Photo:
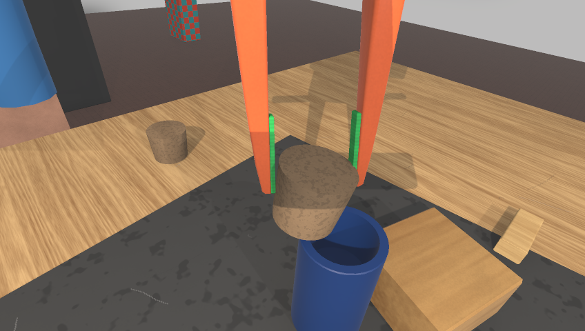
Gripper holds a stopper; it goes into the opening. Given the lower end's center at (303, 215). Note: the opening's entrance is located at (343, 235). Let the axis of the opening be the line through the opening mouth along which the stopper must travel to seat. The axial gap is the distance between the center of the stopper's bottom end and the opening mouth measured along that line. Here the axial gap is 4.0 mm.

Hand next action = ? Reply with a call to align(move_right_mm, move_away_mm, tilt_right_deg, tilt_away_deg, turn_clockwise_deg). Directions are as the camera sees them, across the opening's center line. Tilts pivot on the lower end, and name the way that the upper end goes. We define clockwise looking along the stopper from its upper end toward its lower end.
align(16.8, -2.6, -8, -3, 0)

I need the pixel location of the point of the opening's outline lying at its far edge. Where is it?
(346, 211)

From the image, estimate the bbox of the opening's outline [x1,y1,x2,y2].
[308, 210, 379, 265]

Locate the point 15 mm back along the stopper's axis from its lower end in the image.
(313, 186)

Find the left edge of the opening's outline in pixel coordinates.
(309, 228)

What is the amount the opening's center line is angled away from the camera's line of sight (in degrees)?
43 degrees

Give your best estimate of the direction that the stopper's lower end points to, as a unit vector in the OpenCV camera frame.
[-0.21, 0.80, 0.57]

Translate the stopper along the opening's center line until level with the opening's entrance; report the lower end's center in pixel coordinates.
(302, 222)
